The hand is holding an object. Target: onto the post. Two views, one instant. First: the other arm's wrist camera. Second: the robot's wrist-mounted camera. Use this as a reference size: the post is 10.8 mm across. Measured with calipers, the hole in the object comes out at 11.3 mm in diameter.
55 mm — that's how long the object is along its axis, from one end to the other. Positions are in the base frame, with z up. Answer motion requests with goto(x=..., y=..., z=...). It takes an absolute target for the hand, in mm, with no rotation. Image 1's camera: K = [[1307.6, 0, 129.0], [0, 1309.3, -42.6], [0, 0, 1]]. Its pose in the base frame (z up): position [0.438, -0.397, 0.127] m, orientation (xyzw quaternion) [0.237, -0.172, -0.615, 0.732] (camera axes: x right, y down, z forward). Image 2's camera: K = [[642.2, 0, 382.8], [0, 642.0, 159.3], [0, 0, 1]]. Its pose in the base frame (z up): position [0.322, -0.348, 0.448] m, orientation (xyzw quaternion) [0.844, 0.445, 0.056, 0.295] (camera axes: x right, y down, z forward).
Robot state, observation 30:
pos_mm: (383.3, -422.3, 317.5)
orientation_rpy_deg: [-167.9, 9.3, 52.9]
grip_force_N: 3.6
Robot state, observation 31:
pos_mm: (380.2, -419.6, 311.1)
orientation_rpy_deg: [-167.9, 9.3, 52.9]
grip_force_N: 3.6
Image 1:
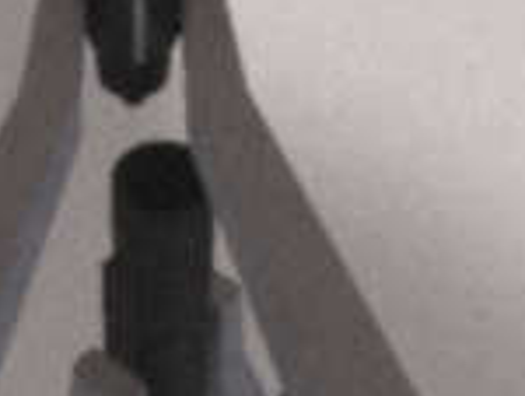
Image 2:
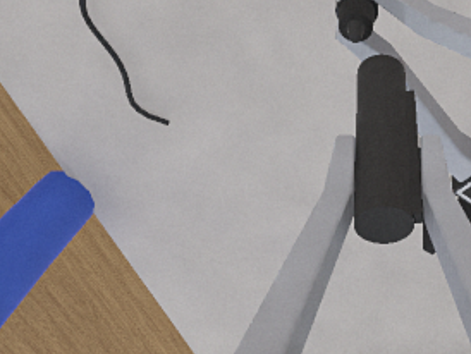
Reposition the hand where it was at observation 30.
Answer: goto(x=383.3, y=-422.3, z=317.5)
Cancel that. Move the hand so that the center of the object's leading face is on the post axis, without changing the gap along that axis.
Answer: goto(x=367.4, y=-418.2, z=314.6)
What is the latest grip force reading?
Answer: 3.6 N
